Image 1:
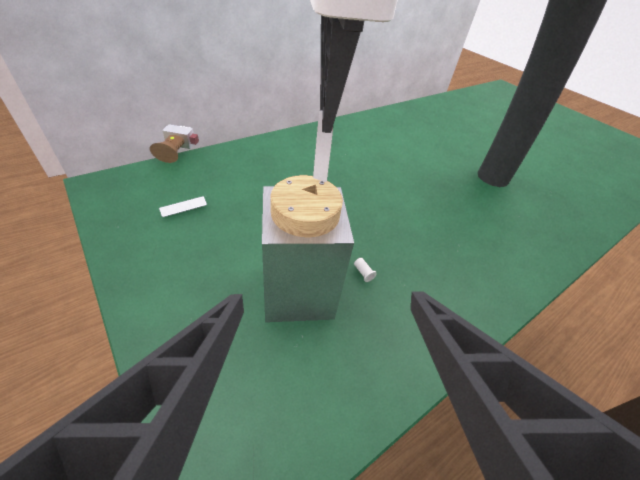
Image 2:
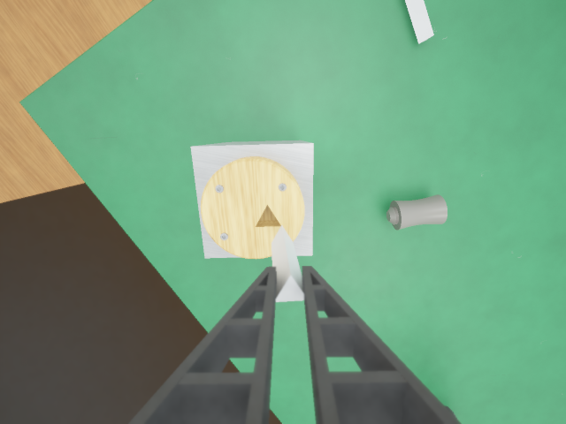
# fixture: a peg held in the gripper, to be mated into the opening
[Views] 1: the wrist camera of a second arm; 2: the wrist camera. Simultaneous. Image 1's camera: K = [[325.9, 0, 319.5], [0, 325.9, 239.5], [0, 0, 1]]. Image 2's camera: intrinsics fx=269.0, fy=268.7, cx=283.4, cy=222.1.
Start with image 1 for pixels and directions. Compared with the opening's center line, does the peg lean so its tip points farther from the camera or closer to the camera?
closer
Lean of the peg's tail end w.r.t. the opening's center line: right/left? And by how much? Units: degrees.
1° left
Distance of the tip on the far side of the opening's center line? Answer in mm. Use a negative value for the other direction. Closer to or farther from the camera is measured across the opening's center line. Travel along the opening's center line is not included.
9.4
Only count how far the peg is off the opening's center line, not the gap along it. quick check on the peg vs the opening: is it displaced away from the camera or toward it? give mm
away from the camera, 9.4 mm
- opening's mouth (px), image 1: (311, 189)
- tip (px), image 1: (321, 178)
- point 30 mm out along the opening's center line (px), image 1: (314, 159)
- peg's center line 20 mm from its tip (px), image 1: (323, 157)
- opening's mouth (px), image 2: (268, 219)
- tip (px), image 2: (282, 236)
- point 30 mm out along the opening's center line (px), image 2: (265, 237)
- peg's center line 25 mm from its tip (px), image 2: (285, 254)
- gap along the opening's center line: 6.3 mm
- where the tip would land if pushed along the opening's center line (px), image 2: (282, 233)
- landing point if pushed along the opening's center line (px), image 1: (320, 184)
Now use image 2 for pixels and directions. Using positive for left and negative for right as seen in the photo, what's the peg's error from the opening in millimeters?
-9.0 mm
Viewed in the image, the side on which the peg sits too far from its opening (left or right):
Right
